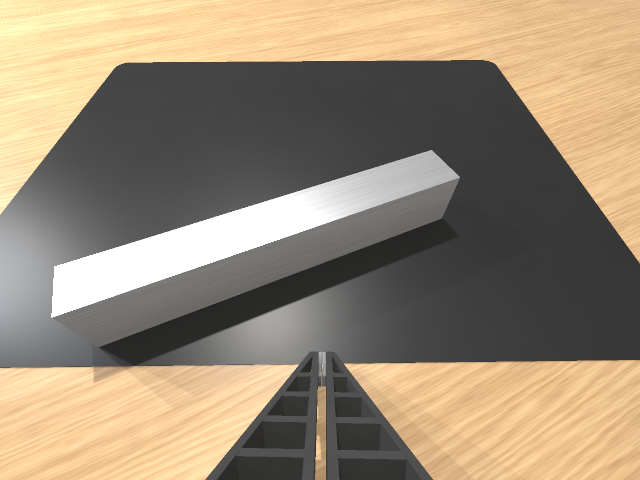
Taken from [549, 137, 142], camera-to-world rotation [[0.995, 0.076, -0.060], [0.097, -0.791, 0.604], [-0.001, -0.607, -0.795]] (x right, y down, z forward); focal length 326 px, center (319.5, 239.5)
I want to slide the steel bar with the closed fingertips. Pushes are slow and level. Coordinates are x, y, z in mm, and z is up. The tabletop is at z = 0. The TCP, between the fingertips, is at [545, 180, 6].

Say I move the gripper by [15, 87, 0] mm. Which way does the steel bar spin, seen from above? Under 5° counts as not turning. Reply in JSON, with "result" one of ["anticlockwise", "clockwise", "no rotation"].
{"result": "anticlockwise"}

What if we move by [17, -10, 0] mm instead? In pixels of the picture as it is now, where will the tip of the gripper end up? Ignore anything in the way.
[363, 388]

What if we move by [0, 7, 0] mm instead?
[323, 340]
